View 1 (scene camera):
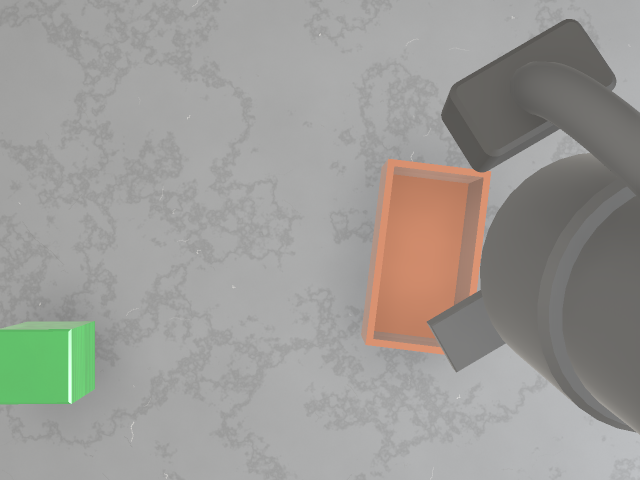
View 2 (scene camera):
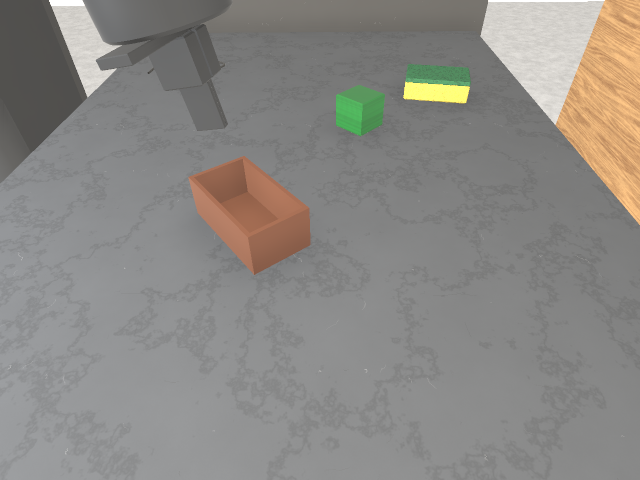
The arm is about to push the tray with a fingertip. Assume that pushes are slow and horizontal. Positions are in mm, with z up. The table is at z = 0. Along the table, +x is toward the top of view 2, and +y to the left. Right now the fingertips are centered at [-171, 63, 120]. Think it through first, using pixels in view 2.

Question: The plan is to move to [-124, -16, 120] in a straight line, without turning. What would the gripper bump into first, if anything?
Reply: Path of the gripper's tip: [212, 128] to [322, 99]
Height above the table: 120 mm to 120 mm
Nothing is in the way.
Answer: Nothing
